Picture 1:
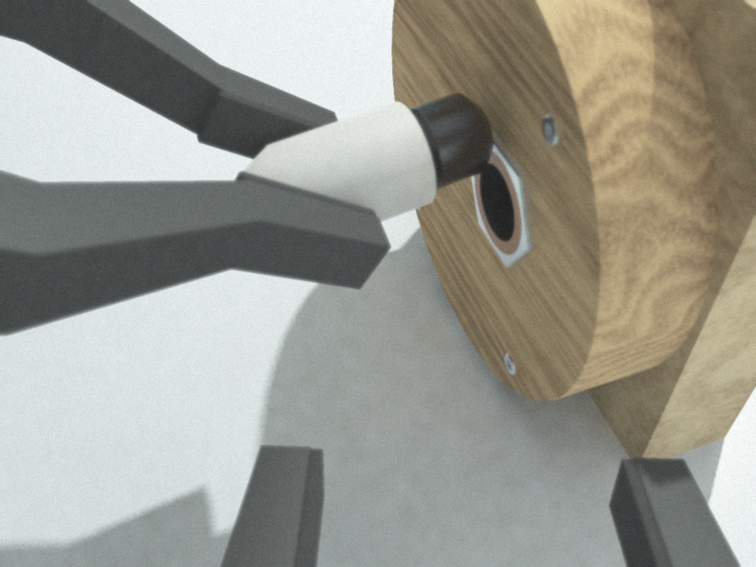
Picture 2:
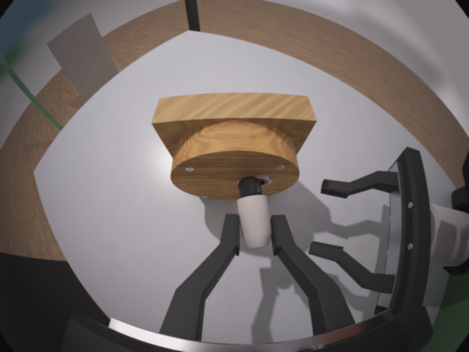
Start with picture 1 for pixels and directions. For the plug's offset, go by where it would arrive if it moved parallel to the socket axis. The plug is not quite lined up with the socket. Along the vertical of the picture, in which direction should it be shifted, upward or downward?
Downward
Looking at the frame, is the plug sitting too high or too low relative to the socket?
Too high
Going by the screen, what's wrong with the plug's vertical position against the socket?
It's high
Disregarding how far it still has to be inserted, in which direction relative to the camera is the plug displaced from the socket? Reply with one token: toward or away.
toward
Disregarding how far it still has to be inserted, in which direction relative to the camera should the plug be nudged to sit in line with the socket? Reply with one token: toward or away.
away
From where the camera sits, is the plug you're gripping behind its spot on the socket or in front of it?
In front
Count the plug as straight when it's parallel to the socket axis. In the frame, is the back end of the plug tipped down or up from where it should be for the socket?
down
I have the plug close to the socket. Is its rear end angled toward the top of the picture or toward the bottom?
Bottom
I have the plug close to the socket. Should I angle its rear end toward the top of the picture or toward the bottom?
Top
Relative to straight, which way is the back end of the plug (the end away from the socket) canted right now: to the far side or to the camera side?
Camera side
